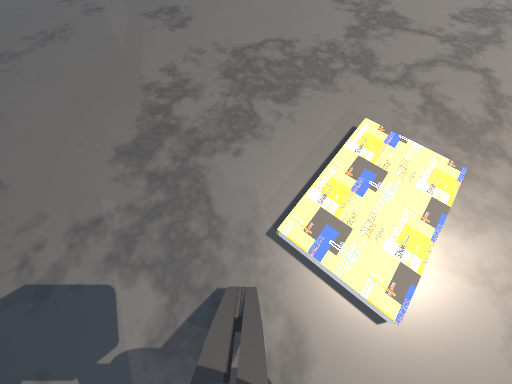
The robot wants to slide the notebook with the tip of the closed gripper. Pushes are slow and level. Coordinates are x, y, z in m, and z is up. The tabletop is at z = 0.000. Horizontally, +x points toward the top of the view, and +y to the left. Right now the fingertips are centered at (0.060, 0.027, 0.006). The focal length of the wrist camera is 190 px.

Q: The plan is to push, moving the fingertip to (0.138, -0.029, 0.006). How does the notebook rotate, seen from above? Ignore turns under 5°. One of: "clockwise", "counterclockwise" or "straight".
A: clockwise

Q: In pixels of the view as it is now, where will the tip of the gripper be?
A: (317, 180)

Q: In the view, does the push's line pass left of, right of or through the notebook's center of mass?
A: Left of it
